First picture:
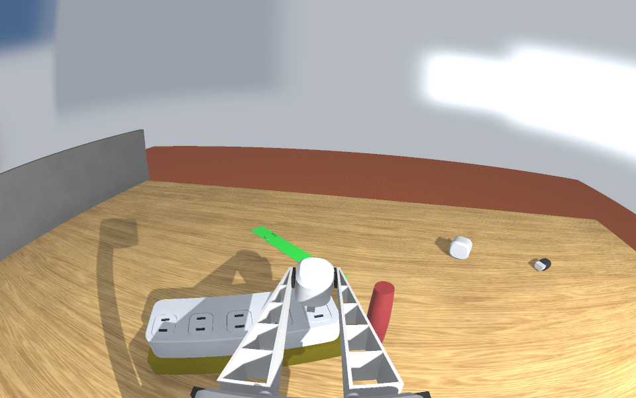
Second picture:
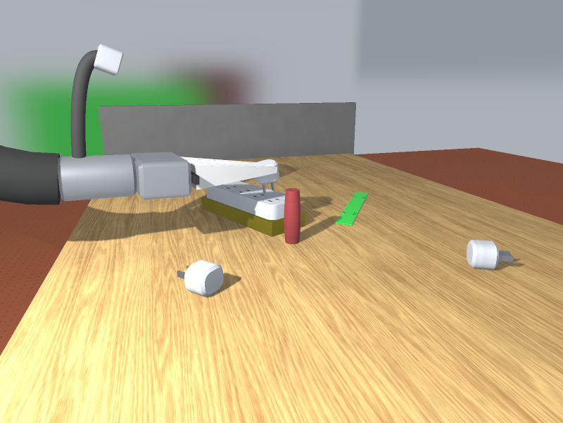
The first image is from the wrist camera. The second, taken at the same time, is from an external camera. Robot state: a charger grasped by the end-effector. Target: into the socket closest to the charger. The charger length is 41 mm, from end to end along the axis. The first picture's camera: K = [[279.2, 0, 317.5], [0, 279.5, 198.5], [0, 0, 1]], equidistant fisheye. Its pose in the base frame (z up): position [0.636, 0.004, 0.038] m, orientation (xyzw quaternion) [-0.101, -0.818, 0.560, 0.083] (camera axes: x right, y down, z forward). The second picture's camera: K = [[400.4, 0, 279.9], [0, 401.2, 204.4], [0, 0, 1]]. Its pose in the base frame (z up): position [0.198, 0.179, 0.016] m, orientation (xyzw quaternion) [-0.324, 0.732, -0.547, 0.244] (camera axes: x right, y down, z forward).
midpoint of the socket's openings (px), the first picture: [316, 311]
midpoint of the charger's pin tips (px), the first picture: [310, 305]
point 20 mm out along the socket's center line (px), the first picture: [317, 293]
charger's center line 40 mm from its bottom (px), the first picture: [315, 271]
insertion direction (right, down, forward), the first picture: [-0.02, 0.93, 0.36]
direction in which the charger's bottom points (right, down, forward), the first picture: [-0.10, 0.86, 0.50]
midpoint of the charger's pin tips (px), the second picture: [268, 191]
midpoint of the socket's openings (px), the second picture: [273, 200]
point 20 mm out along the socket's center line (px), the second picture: [273, 185]
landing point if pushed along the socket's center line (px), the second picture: [269, 199]
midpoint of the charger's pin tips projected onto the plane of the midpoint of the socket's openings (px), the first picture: [310, 314]

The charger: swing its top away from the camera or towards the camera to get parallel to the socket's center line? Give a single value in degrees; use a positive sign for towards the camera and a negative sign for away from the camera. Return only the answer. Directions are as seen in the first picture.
-9

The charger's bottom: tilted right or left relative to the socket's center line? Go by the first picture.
left

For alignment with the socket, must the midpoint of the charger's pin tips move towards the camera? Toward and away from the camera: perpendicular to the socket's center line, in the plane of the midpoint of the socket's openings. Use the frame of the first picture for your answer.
no
